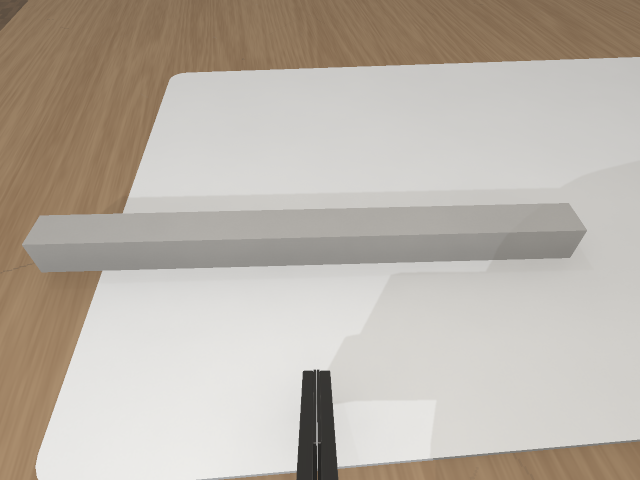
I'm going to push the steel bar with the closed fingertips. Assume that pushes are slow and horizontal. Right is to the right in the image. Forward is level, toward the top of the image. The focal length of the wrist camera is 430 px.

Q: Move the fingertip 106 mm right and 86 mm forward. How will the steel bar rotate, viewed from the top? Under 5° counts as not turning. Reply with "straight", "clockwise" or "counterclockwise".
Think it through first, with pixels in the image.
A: The push goes from (316, 388) to (543, 214).
In the image, it goes mostly right.
The center of mass is at (309, 237).
The push's line passes below the center of mass.
Pushing right, below the center of mass, turns it counterclockwise.
Answer: counterclockwise
